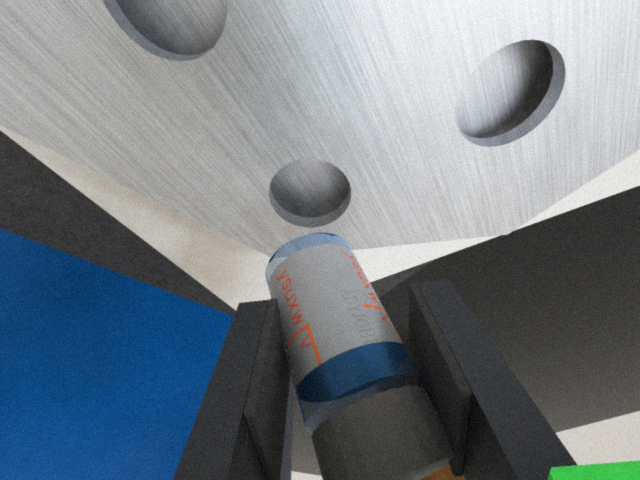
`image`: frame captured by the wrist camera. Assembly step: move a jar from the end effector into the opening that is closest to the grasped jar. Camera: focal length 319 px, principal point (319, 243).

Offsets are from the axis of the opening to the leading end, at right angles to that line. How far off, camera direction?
3 mm too close to the camera.
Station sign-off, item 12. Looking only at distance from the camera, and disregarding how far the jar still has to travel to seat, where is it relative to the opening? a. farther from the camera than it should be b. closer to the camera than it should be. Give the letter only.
b
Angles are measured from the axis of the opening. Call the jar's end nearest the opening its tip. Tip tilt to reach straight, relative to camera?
2° away from the camera.
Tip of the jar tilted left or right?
Left
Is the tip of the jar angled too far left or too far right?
Too far left
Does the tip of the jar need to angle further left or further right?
Further right
